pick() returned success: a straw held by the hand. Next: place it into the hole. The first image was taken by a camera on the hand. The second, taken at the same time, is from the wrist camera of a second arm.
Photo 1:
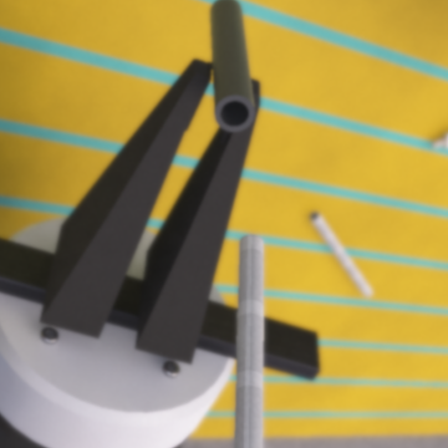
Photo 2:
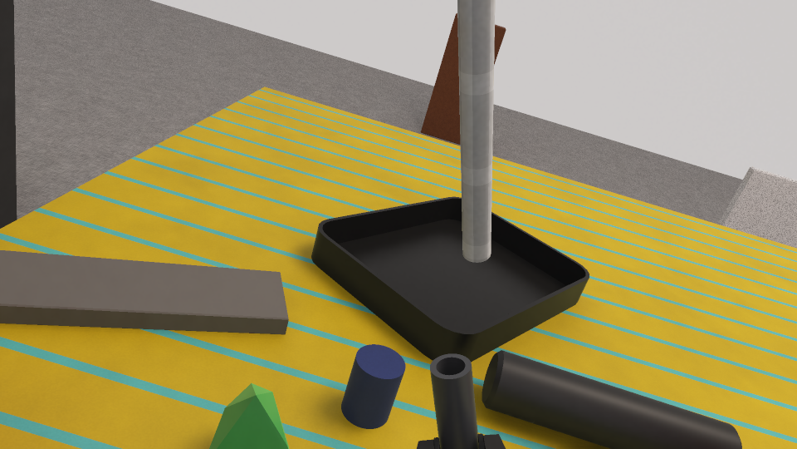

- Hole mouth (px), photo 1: (234, 113)
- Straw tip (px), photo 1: (251, 242)
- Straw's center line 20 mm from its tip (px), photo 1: (250, 334)
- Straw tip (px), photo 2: (476, 253)
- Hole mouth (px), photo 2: (450, 366)
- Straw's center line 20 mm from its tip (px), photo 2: (476, 143)
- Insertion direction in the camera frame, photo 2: [0.12, 0.92, 0.37]
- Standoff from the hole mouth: 27.9 mm
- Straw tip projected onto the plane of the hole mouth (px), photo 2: (488, 394)
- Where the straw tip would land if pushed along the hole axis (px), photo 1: (244, 161)
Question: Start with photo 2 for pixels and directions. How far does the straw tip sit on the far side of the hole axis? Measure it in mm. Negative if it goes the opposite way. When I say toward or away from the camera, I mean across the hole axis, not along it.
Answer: -9.2
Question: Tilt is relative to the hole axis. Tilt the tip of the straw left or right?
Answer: Right
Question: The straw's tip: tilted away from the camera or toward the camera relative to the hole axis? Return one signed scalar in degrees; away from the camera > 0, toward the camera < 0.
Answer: +14.9
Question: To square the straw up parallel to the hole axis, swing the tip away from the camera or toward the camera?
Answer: Toward
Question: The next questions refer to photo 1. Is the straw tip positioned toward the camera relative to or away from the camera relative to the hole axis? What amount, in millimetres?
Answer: 11.2 mm away
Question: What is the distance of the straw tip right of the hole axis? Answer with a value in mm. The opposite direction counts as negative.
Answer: +1.0
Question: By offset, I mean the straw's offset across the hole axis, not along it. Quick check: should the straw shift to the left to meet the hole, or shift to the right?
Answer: It should shift to the left.
